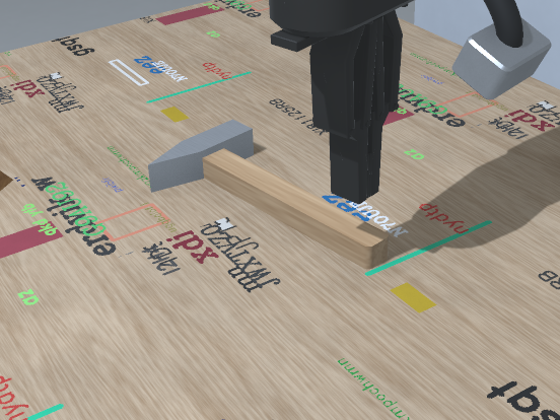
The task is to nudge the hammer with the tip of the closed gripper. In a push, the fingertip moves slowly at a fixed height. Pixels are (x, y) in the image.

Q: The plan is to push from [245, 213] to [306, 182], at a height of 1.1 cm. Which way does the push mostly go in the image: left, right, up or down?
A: right

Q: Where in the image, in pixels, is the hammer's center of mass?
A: [215, 158]

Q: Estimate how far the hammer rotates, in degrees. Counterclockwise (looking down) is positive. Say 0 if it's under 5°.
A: 33
